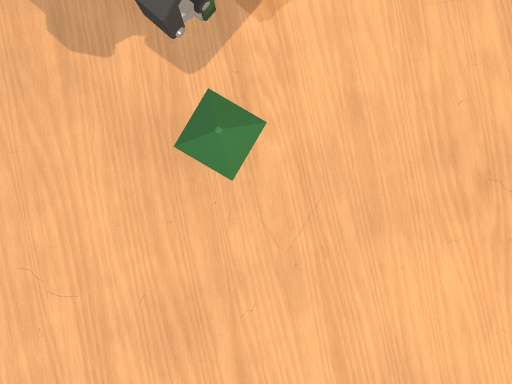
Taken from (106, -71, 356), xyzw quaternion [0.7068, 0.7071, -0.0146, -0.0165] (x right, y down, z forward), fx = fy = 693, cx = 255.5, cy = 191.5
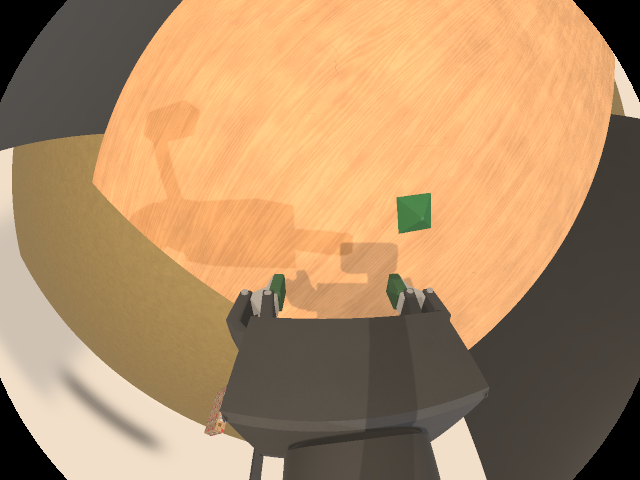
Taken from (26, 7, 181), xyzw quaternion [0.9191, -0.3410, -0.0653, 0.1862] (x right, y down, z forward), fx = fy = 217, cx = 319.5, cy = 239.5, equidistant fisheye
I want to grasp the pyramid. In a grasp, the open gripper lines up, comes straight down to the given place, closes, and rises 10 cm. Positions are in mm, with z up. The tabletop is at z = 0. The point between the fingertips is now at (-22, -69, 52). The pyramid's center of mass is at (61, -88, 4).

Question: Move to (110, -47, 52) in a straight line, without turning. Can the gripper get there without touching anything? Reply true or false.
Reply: true
